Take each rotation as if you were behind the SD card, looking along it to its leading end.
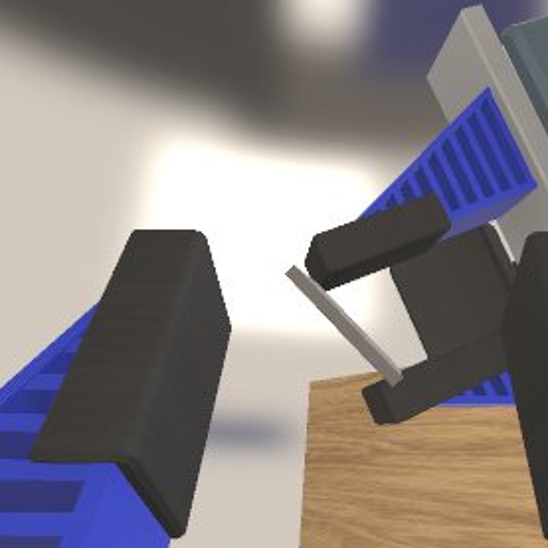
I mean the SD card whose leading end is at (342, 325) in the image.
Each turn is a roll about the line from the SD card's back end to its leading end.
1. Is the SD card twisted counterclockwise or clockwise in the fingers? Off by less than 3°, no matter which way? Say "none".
Clockwise
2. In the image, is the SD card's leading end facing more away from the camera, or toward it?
Toward
